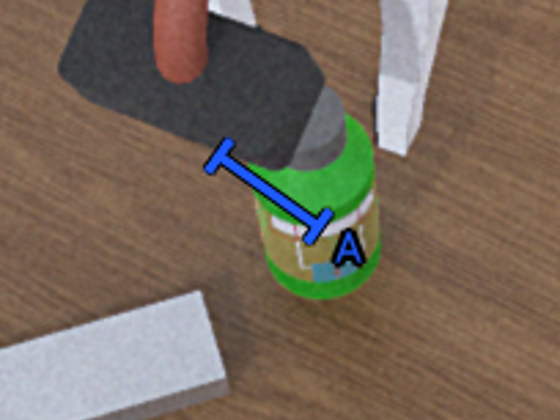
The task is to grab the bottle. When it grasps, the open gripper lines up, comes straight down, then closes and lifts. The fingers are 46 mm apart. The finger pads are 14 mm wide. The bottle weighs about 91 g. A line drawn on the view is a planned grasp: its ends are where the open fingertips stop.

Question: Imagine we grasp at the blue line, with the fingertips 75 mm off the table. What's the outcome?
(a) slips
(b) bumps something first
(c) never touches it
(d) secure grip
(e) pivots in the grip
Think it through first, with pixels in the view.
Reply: Open fingertips: (219, 155) and (318, 226)
Way in: clear.
The fingers overlap it by 3 mm from their tips.
They meet a corner or a slope.
That's too steep for friction to hold.
Answer: a
